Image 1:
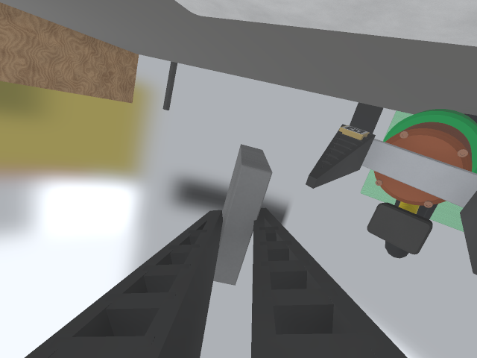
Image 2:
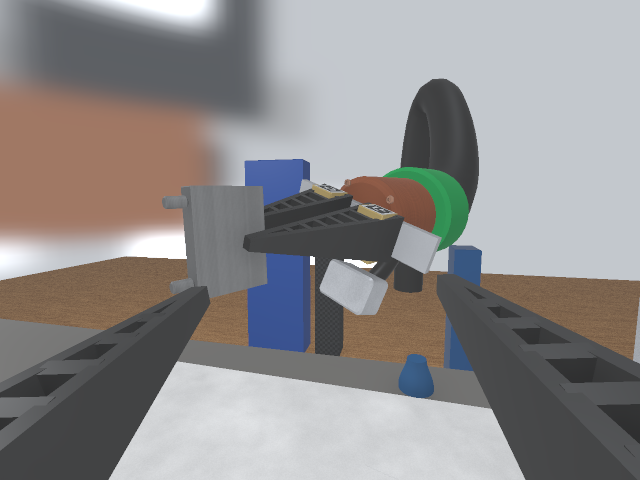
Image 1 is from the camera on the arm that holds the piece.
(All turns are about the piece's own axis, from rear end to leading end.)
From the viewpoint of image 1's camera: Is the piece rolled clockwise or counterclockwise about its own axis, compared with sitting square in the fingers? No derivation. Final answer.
Clockwise

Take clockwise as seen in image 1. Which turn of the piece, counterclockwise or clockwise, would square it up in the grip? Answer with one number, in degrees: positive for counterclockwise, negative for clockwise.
+20

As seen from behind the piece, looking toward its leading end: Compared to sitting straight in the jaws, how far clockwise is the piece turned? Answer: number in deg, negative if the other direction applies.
+20
